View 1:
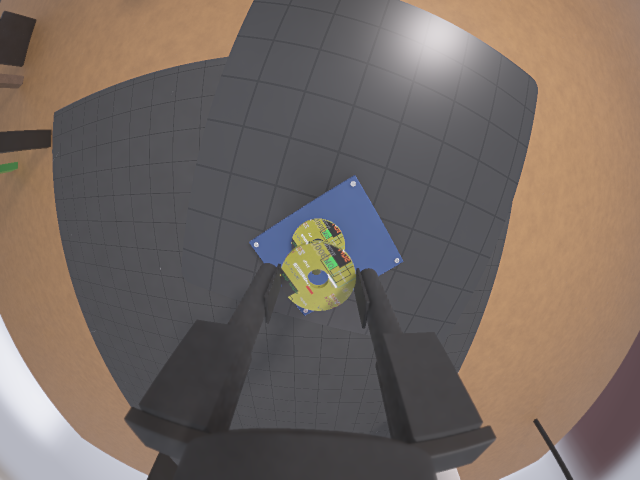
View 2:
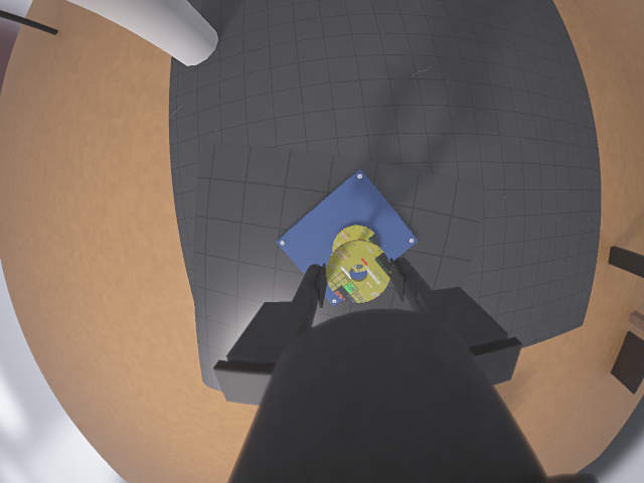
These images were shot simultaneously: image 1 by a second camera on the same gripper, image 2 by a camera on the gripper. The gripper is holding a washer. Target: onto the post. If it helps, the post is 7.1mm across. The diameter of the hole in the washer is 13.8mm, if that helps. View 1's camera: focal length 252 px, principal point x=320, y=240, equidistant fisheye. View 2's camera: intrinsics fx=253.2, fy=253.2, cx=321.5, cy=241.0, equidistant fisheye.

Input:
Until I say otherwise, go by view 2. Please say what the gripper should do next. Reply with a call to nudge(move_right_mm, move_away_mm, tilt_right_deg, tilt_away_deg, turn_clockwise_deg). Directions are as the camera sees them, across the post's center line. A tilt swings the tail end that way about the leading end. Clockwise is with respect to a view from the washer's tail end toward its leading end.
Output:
nudge(1.6, -1.3, 0, 0, 0)
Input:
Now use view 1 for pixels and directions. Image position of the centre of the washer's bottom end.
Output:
x=318, y=275
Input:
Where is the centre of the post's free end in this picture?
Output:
x=316, y=270
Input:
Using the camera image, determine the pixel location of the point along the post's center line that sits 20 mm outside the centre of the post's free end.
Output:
x=315, y=284
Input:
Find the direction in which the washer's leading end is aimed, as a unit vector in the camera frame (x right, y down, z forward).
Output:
[0.02, -0.30, 0.96]
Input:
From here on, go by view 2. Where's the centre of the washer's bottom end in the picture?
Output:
x=358, y=271
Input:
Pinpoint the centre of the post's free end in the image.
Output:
x=359, y=265
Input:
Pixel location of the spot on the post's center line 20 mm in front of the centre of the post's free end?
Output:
x=360, y=272
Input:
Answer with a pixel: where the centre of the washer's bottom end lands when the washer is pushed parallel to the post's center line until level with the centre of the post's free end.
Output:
x=357, y=266
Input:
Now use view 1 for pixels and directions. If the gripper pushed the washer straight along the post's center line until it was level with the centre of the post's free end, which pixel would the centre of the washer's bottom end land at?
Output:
x=318, y=269
